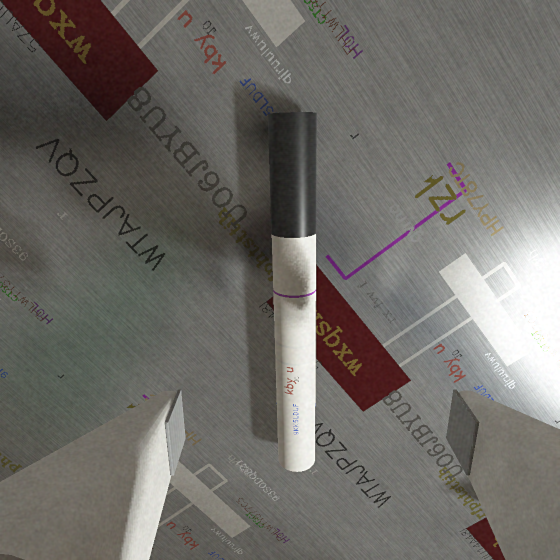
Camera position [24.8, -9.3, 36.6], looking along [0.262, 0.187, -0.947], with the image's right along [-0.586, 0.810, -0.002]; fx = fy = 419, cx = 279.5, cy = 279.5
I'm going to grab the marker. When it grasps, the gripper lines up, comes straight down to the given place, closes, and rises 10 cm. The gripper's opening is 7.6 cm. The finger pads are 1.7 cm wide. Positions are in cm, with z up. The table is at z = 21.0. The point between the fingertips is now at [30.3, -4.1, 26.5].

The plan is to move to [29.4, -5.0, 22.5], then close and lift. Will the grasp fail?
Yes

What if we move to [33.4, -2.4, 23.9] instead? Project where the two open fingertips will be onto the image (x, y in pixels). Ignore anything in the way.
[194, 450] and [397, 449]

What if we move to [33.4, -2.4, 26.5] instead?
[176, 510] and [418, 510]

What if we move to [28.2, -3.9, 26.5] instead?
[227, 366] and [505, 366]
